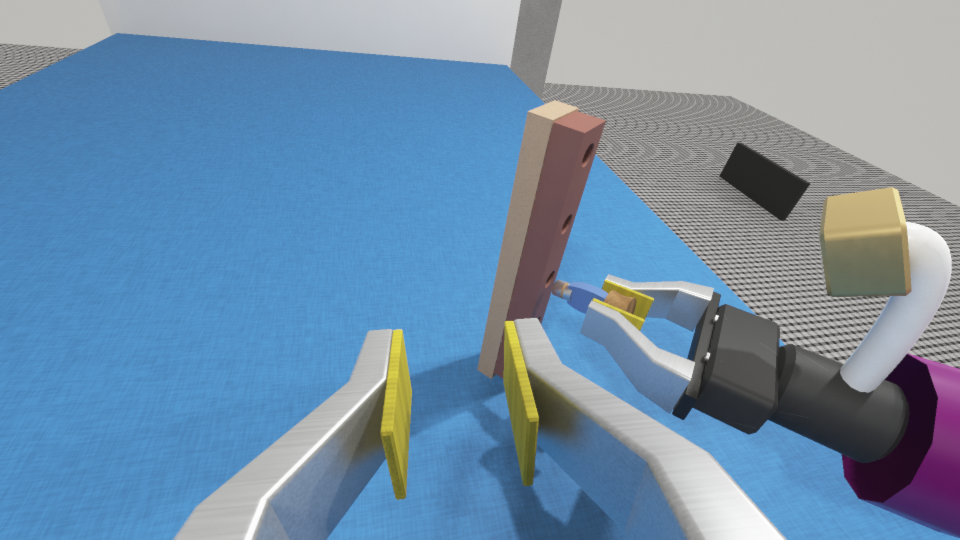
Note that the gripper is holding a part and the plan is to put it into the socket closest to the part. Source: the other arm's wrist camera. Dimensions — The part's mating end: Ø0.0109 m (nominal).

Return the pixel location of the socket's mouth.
(549, 279)
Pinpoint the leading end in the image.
(556, 287)
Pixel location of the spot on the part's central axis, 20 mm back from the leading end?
(584, 297)
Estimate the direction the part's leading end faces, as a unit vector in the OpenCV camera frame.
[-0.78, -0.31, 0.55]
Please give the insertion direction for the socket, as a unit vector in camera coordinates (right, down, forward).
[-0.81, -0.44, 0.38]
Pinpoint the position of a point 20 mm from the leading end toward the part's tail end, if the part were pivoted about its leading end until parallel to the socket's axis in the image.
(583, 301)
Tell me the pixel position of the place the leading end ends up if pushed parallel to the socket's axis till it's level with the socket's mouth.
(548, 283)
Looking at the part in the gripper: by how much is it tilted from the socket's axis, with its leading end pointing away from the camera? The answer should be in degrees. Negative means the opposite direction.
11
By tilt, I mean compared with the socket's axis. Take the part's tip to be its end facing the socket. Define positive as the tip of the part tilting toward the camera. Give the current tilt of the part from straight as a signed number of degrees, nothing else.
-11
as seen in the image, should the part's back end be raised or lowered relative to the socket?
it should be lowered.
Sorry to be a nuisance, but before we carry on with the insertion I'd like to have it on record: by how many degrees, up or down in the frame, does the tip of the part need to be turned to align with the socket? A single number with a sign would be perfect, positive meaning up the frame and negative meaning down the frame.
+7°
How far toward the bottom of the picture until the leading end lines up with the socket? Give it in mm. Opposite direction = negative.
-2.8
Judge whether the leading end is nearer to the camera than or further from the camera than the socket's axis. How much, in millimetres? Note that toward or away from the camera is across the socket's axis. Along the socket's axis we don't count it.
Unclear from this view: probably between 7.0 mm nearer and 5.0 mm further. A closer look or another angle would help.
